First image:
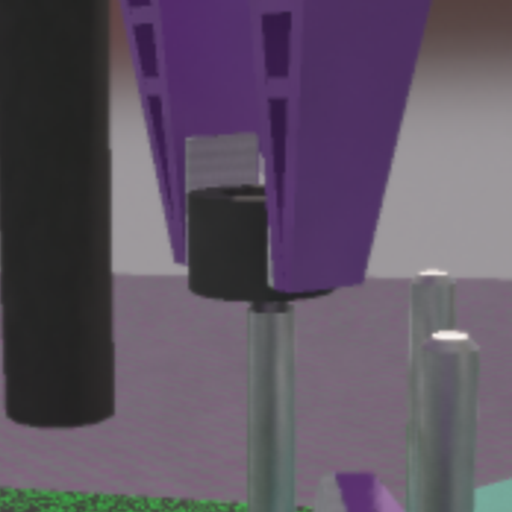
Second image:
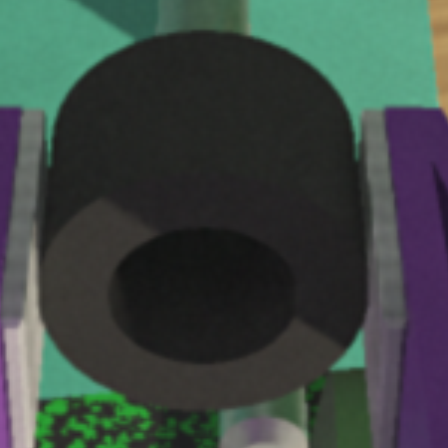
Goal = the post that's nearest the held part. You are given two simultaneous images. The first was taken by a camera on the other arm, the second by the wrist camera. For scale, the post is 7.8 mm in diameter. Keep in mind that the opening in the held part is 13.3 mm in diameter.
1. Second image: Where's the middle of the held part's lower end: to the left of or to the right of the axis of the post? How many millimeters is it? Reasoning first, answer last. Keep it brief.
Leading end at (203, 147), post at (203, 148)
Gap along the axis ≈ 1.9 mm
Pushed straight on, it lands at (203, 131)
Its miss has a component of 0.8 px to the left
Scale that way ≈ 12.96 px/mm
Offset = 0.8 / 12.96 = 0.1 mm
Answer: 0.1 mm left

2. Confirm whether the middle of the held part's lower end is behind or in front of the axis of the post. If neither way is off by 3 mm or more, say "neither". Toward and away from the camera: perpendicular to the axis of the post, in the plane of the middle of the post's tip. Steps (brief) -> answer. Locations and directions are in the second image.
The second image: leading end at (203, 147), post at (203, 148)
The first image: leading end at (261, 289), post at (270, 299)
Let g be the gap along the axis, d the offset away from the second image's camera, and s the offset to the right in the second image
s ≈ -0.1 mm
In the second image it looks 0.0 mm out along the axis: 0.66 g + 0.75 d = 0.0
In the first image it looks 1.7 mm out along the axis: 0.98 g + 0.1 d + 0.16 s = 1.7
Solving: g = 1.9 mm, d = -1.7 mm
Answer: neither

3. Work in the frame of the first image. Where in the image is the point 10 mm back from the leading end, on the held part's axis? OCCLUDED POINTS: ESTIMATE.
(261, 227)

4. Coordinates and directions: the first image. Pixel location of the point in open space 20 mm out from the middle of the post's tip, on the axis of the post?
(270, 175)

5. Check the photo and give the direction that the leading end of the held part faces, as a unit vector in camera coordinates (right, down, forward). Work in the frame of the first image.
[0.04, 0.98, 0.20]

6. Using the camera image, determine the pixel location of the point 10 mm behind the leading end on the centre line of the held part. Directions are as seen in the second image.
(203, 240)

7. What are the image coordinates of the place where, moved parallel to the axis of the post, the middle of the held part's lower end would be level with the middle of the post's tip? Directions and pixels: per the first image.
(261, 300)
